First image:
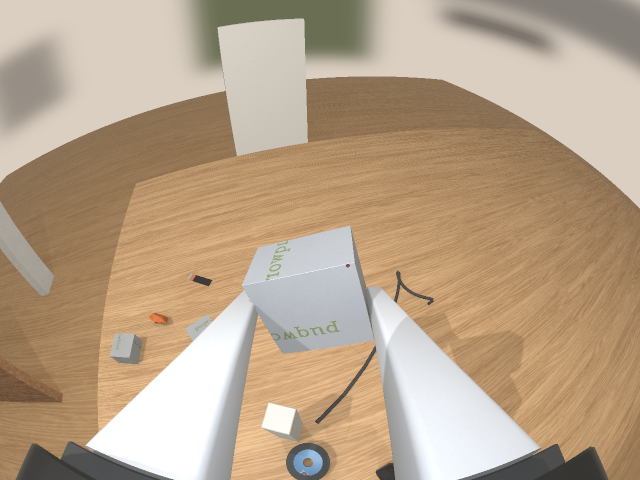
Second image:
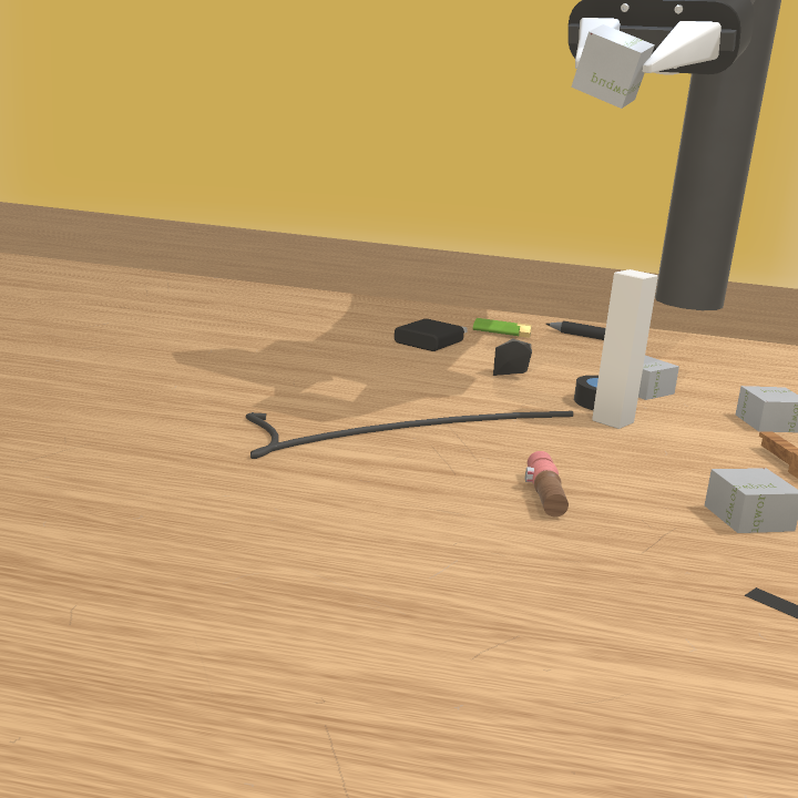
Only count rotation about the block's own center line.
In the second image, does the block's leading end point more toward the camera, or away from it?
toward
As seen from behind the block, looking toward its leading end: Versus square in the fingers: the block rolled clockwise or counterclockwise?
counterclockwise
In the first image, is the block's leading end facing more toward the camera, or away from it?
away
